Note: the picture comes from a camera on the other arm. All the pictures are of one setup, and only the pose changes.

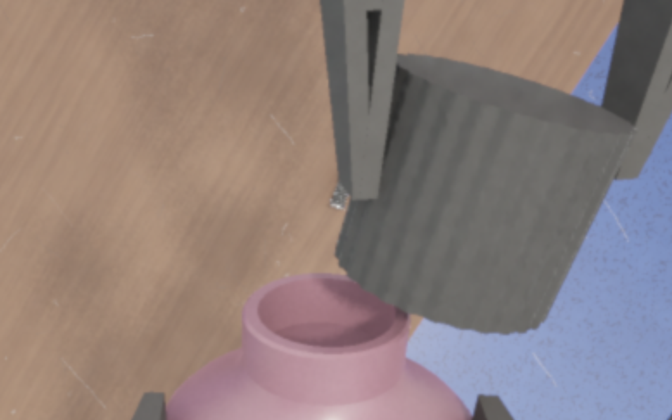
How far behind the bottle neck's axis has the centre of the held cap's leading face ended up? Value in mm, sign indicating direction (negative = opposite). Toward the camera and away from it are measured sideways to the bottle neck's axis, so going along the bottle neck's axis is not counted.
4
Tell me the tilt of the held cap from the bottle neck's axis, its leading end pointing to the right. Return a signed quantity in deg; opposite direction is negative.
-12
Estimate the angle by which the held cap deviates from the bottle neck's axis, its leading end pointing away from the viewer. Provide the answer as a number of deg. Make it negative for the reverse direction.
-6
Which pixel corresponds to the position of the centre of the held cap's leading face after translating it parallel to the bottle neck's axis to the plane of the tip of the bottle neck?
(434, 309)

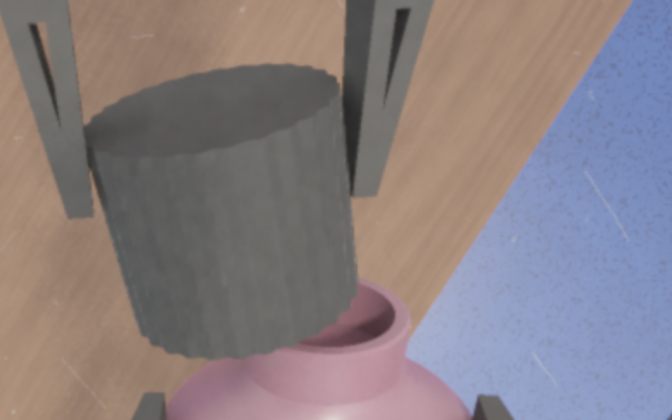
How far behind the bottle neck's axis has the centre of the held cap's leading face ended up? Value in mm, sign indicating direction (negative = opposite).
-5
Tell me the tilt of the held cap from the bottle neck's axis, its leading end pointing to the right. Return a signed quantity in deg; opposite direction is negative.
10
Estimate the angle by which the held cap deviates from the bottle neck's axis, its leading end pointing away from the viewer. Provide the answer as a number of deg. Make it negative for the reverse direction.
1
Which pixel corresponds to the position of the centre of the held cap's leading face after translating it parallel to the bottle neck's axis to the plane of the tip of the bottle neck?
(245, 324)

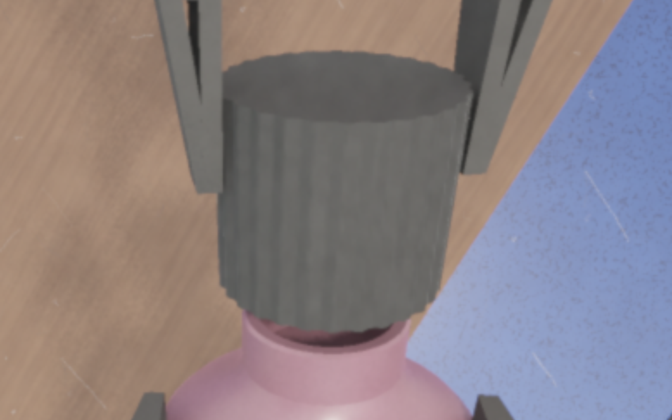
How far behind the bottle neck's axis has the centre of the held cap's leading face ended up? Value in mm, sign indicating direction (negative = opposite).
0
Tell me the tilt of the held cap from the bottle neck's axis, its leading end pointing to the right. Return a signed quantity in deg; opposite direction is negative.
0
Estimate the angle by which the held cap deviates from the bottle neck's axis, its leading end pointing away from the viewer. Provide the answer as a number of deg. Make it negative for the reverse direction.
0
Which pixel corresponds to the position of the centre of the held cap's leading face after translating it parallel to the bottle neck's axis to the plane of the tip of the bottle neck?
(326, 310)

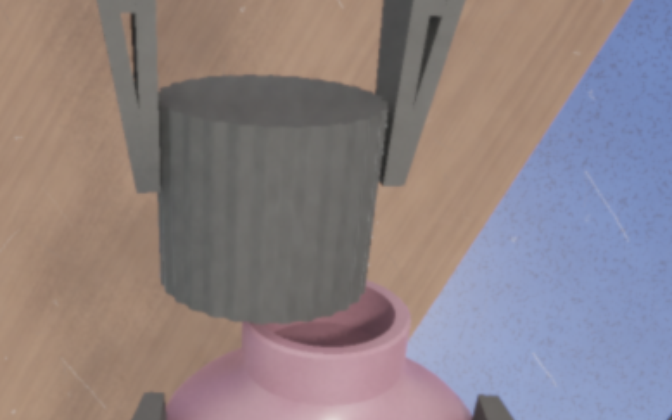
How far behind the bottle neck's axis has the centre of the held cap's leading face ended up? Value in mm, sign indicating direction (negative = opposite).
8
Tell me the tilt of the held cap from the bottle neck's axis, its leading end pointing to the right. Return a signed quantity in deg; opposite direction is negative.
-2
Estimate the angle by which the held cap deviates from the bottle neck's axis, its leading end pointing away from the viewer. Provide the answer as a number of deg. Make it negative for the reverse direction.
-4
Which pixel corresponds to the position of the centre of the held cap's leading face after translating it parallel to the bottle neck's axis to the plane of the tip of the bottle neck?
(263, 286)

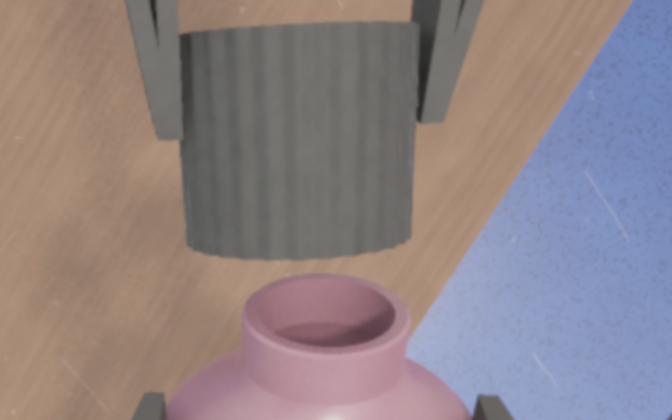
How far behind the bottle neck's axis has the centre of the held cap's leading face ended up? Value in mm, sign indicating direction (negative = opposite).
2
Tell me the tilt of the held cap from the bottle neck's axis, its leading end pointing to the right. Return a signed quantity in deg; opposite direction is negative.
4
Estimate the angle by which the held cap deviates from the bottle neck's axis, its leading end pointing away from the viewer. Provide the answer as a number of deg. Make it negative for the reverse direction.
-15
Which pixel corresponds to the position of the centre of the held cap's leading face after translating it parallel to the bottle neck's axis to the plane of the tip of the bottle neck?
(295, 304)

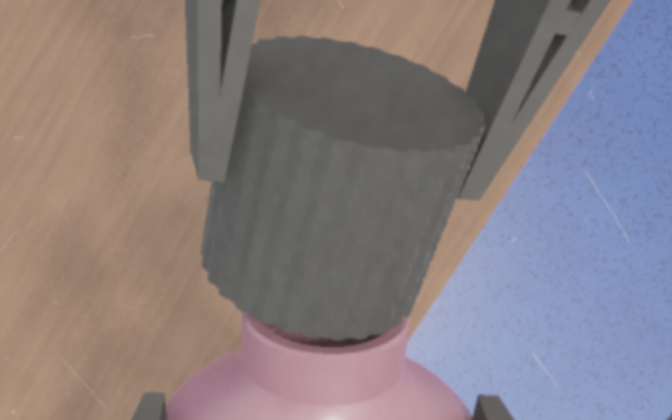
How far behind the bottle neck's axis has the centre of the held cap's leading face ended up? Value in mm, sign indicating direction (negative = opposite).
0
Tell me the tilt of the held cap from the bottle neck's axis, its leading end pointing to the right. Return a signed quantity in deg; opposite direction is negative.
-11
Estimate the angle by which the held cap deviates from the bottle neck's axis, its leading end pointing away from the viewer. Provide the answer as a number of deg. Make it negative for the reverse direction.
5
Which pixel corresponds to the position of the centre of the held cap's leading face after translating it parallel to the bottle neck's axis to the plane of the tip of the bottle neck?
(307, 308)

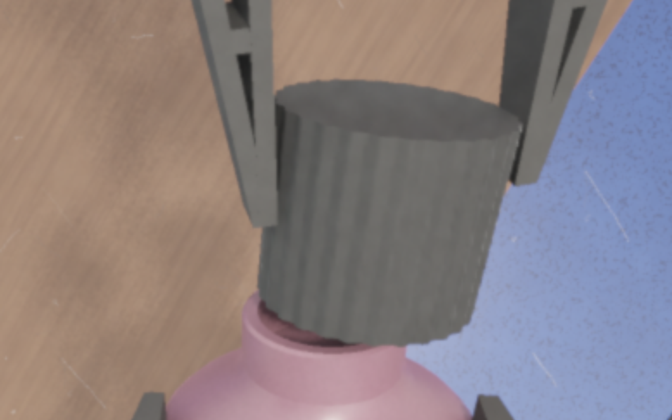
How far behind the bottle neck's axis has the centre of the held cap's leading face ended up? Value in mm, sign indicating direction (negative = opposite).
1
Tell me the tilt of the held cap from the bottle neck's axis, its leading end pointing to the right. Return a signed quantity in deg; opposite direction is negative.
-4
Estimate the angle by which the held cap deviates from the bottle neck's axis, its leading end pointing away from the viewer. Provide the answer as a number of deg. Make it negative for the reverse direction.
-4
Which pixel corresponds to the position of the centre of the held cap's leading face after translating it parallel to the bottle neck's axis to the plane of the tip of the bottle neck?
(362, 309)

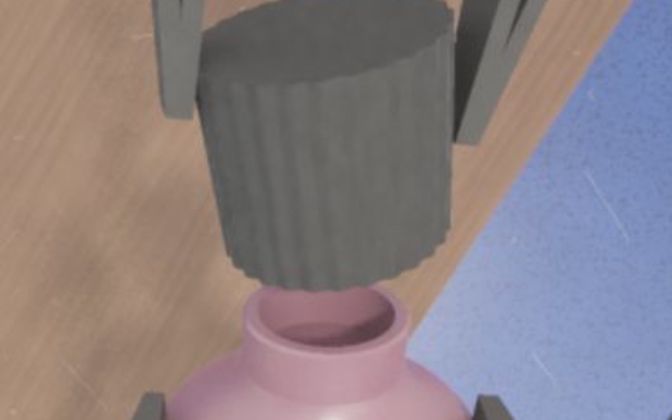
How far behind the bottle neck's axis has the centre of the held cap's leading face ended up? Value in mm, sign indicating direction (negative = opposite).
2
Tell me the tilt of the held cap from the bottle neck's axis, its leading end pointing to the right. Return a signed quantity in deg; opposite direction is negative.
8
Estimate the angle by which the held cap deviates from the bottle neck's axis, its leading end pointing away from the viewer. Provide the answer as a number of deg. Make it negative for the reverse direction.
6
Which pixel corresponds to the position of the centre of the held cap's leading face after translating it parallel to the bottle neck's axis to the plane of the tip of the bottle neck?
(330, 303)
